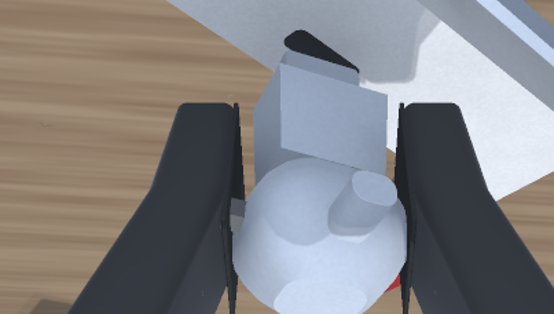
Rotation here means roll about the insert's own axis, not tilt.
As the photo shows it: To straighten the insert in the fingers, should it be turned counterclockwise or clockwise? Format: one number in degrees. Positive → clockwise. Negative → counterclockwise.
-23.1

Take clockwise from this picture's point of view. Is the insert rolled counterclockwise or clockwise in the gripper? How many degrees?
Clockwise, 23.1°

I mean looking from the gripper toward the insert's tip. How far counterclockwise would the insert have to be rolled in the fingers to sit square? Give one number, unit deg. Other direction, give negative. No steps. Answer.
+23.1
